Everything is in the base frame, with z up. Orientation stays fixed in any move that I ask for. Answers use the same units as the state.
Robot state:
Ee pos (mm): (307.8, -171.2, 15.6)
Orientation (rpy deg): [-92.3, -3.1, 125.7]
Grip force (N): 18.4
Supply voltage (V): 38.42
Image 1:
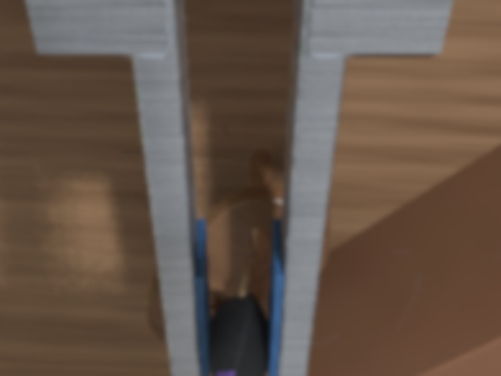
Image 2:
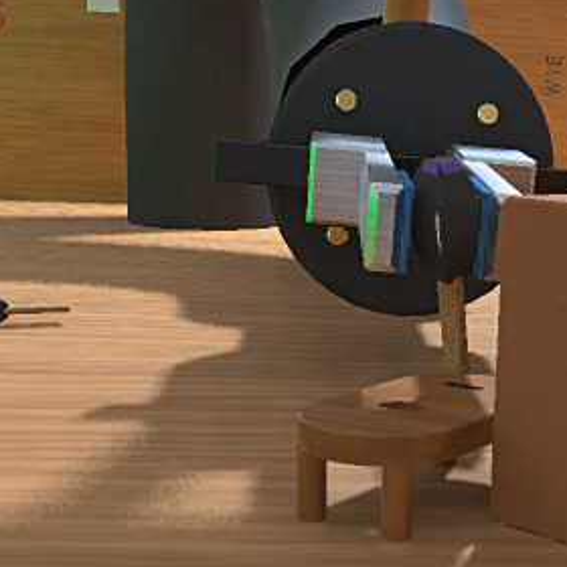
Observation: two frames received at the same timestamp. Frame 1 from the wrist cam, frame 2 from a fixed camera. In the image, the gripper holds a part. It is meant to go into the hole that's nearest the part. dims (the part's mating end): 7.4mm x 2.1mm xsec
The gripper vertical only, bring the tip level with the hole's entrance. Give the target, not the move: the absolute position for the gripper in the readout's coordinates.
(307.8, -171.2, 13.3)
